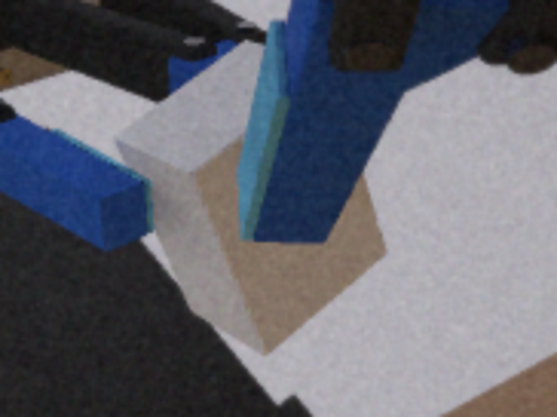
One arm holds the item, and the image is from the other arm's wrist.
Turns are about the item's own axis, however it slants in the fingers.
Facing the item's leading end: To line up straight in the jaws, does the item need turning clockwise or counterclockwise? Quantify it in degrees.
18° clockwise

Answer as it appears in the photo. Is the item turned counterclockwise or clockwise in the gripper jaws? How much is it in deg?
18° counterclockwise

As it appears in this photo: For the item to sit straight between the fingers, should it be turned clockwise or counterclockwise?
Clockwise

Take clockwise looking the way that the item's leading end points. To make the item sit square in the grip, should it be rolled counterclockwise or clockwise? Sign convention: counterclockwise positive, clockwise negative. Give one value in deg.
18
